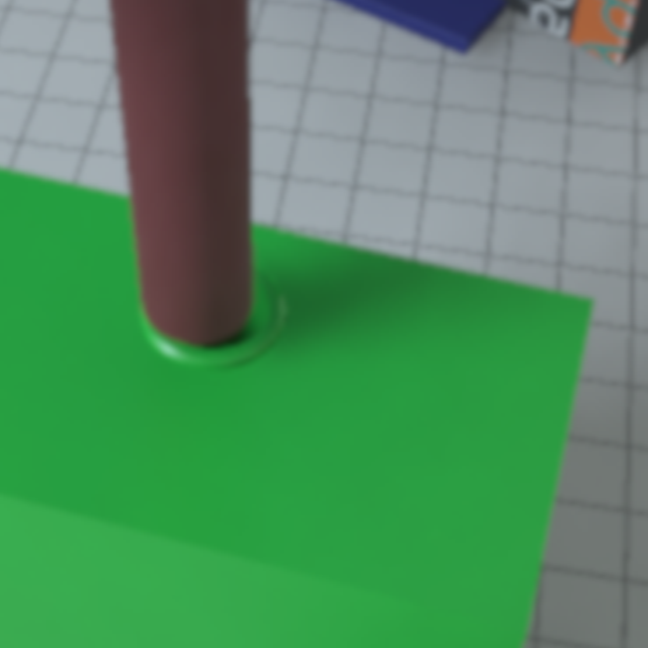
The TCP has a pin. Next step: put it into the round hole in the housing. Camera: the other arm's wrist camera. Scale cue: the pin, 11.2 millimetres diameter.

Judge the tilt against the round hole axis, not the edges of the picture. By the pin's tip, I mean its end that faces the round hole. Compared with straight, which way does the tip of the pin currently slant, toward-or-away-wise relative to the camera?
Away from the camera

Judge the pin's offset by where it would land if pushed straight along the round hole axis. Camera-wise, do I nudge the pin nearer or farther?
farther

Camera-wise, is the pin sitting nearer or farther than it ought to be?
nearer

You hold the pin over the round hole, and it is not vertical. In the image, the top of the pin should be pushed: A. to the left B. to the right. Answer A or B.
B

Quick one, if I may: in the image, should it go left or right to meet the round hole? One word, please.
right

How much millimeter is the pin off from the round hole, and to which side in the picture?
2 mm to the left

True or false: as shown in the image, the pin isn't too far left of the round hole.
False
